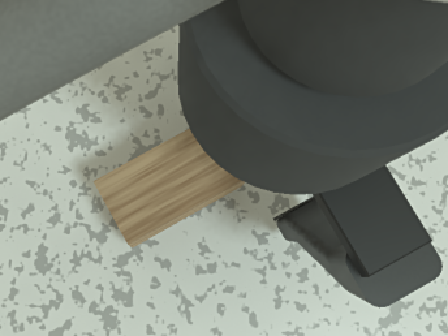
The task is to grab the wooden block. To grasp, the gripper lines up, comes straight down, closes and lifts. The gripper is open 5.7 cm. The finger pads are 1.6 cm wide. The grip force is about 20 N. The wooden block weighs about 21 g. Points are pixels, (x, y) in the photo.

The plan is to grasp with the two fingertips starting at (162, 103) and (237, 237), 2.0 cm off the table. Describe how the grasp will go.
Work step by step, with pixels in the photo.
Way in: clear.
The fingers overlap it by 0.7 cm from their tips.
Width at the pads: 2.5 cm
Once gripped, the pads press on it head-on.
Weight: about 21 g
Center of mass: (171, 183), 1.1 cm horizontally from the middle of where it's gripped
The pads can hold that.
Answer: It's held firmly, and lifts cleanly.
